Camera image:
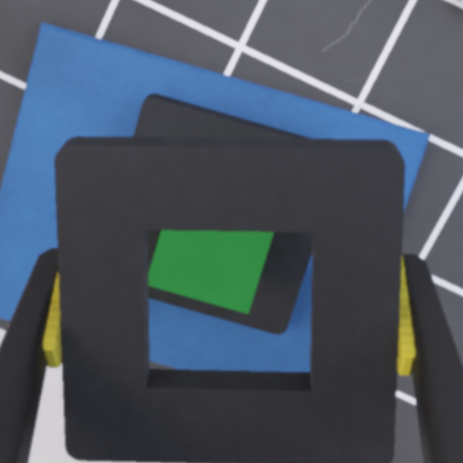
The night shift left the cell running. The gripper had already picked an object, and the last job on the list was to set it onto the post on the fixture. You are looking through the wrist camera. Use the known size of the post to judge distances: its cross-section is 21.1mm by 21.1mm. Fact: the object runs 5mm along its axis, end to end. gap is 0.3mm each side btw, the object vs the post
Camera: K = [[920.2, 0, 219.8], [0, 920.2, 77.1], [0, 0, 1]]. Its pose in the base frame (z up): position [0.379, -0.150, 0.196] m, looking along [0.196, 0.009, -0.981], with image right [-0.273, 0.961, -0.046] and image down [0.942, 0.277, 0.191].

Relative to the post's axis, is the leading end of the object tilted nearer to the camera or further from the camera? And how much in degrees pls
0°

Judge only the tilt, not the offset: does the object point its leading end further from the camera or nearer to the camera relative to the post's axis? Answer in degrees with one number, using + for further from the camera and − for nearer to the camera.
0

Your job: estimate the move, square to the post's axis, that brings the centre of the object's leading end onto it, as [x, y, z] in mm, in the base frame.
[16.3, -1.1, 0.0]

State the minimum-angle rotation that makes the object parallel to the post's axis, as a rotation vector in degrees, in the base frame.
[0, 0, 0]

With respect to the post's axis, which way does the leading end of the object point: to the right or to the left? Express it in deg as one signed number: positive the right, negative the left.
0

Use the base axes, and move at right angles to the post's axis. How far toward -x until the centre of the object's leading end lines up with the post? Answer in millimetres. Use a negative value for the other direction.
-16.3

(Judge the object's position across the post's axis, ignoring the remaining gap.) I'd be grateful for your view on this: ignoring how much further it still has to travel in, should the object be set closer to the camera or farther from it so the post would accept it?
farther

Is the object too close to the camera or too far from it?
Too close

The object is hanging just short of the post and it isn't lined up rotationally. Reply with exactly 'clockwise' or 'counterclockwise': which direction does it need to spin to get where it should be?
clockwise
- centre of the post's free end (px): x=211, y=251
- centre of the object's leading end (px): x=229, y=295
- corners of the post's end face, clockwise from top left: x=173, y=186, x=278, y=216, x=248, y=314, x=145, y=284
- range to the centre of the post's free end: 18.3 cm
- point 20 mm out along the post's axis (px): x=205, y=294
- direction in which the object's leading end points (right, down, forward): [0.05, -0.19, 0.98]
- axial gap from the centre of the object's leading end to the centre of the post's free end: 54.3 mm
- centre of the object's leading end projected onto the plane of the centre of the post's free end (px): x=239, y=175
